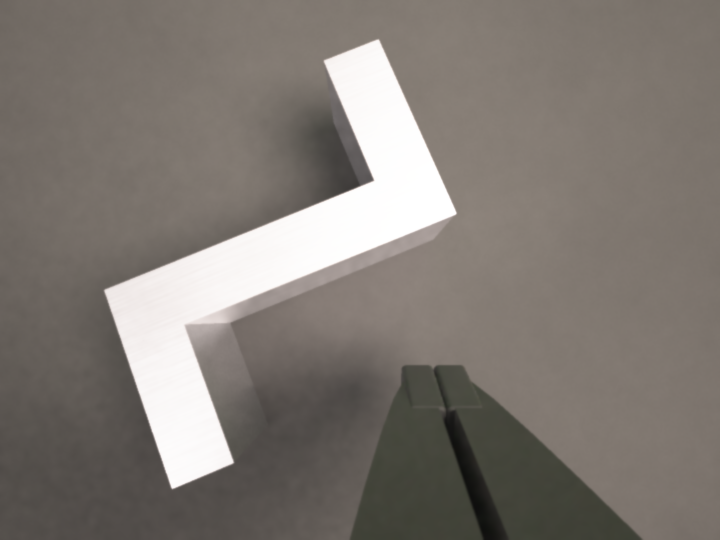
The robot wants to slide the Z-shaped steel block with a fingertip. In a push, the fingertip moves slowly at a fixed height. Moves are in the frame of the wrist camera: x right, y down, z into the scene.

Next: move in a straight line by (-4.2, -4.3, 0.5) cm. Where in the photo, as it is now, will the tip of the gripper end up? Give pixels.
(265, 225)

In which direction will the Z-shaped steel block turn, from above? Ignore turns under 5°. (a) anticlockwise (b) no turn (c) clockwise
a
